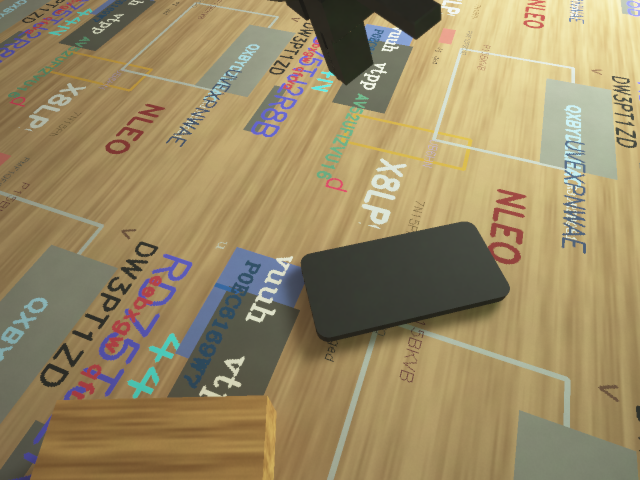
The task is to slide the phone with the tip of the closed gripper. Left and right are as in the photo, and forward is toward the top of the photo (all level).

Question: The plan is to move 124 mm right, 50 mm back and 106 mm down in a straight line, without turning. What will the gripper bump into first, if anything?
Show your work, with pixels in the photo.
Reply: Path of the gripper's tip: (351, 69) to (545, 267)
Height above the table: 141 mm to 35 mm
Nothing is in the way.
Answer: Nothing
